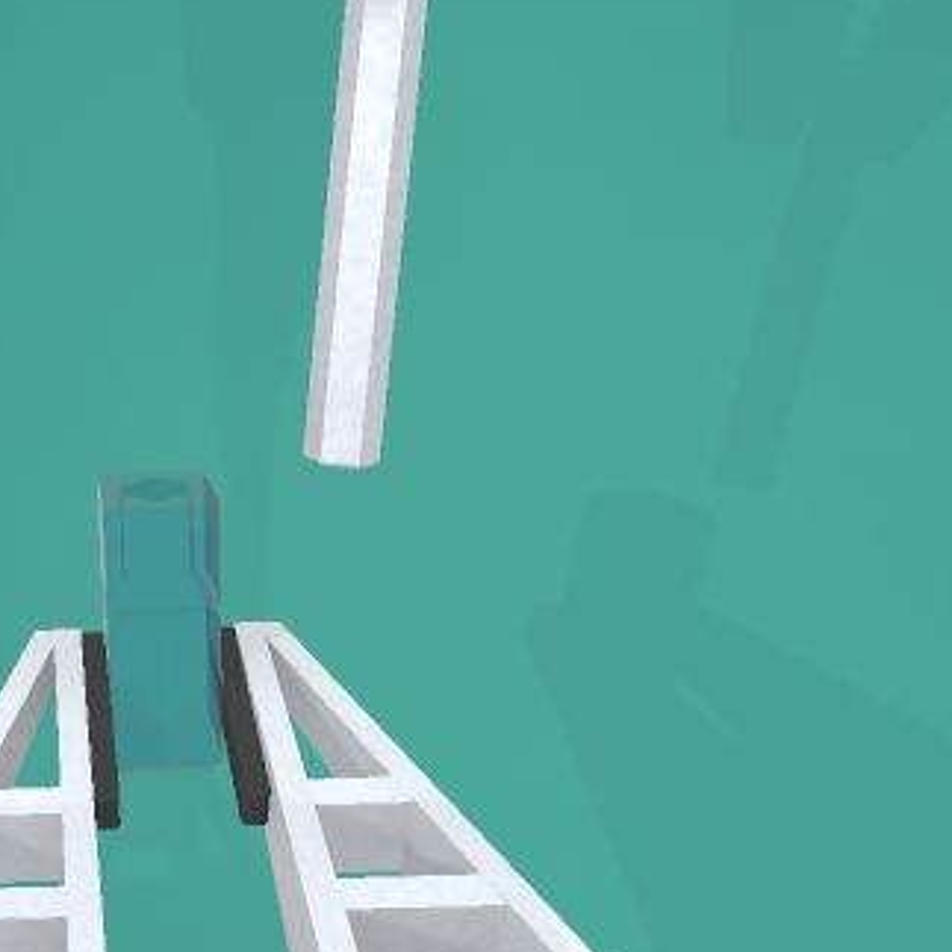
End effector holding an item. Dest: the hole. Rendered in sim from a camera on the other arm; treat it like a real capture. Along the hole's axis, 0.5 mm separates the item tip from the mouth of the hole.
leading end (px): [340, 462]
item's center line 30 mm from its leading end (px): [375, 105]
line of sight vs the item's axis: 80°
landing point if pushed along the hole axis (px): [340, 467]
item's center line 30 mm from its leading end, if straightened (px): [342, 104]
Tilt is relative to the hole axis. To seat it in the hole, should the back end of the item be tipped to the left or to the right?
left
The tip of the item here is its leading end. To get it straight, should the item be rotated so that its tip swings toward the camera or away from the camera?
Away from the camera
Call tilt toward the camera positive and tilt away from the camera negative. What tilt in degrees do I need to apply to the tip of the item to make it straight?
-5°
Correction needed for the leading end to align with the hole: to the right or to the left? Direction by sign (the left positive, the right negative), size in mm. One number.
15
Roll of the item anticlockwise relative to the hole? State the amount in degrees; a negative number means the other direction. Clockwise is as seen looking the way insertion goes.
14
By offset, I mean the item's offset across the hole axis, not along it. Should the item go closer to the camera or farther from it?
Closer
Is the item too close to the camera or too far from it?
Too far
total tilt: 7°
